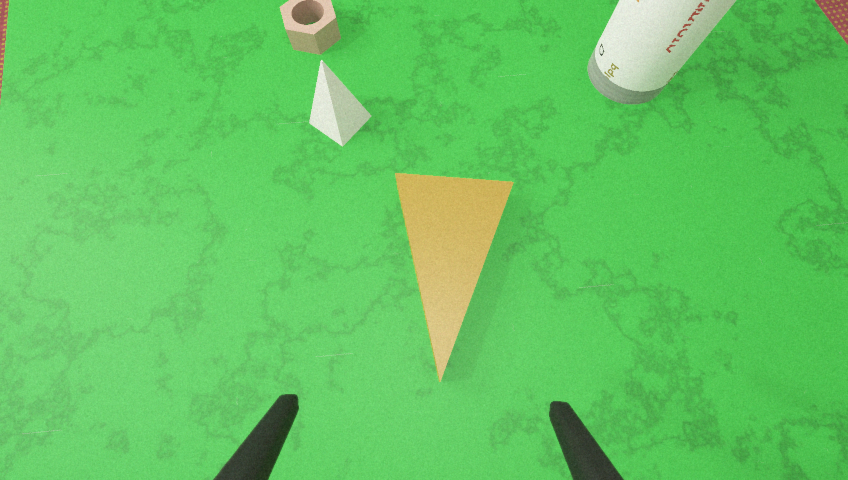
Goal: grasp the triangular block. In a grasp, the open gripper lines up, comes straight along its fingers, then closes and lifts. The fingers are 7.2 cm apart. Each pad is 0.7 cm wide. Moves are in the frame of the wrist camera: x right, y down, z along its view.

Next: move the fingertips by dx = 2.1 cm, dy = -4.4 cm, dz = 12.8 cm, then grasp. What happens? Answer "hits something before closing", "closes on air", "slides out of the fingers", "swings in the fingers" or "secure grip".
closes on air

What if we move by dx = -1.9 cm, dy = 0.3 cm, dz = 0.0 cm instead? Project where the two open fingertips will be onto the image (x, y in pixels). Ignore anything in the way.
(232, 412) and (483, 419)

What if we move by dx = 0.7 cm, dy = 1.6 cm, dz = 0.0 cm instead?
(323, 457) and (574, 464)

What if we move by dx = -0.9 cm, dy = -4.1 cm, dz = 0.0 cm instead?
(265, 260) and (516, 266)

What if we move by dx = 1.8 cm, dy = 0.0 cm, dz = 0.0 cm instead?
(359, 402) and (610, 409)

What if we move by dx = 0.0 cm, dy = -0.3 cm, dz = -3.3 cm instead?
(249, 450) and (598, 459)

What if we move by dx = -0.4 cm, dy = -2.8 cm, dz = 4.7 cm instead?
(324, 286) and (504, 290)

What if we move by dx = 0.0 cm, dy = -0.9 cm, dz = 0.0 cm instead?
(298, 372) and (549, 379)
